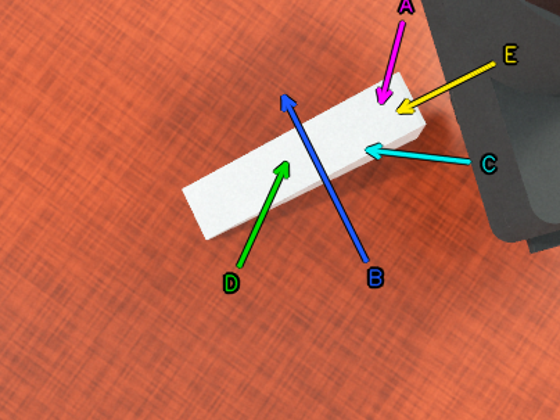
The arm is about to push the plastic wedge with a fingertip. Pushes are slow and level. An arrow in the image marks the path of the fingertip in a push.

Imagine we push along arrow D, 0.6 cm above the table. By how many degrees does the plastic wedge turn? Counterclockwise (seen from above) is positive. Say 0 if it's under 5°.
-26
